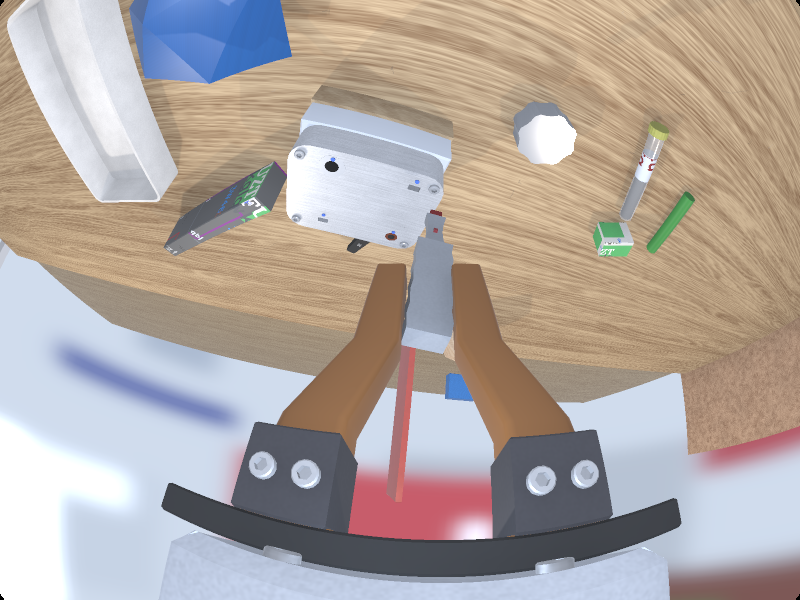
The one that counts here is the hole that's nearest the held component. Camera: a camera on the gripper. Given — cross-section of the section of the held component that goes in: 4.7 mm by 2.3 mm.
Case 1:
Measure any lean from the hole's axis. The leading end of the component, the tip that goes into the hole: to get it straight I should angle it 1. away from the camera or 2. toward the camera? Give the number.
2

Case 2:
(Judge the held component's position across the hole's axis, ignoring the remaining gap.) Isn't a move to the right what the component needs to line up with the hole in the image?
No

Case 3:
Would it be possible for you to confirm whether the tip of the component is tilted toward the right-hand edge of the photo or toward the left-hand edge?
It is tilted toward the right-hand edge.
